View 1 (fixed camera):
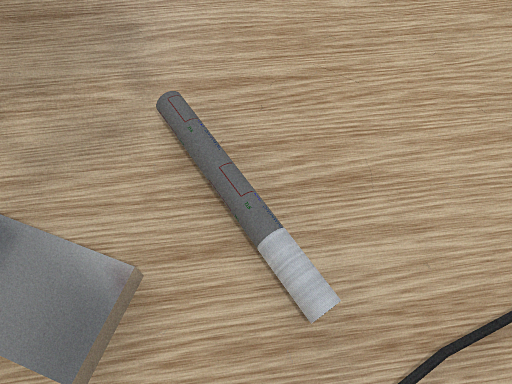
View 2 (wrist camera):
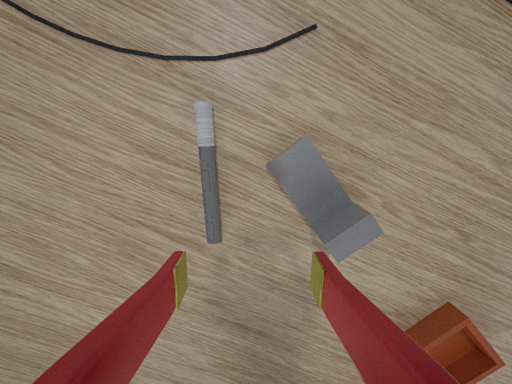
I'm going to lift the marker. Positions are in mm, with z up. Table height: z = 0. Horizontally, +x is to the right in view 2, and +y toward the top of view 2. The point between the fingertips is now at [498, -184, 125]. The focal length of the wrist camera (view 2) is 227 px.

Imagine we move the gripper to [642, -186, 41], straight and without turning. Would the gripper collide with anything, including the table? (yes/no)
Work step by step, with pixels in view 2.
Path of the gripper's tip: [249, 269] to [406, 219]
Height above the table: 125 mm to 41 mm
After 145 mm, a finger hits the stepped steel block at [353, 234].
Answer: yes

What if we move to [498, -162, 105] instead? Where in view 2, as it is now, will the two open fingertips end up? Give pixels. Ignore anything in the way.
[193, 217] and [304, 218]

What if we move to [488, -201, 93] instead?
[187, 266] and [283, 266]
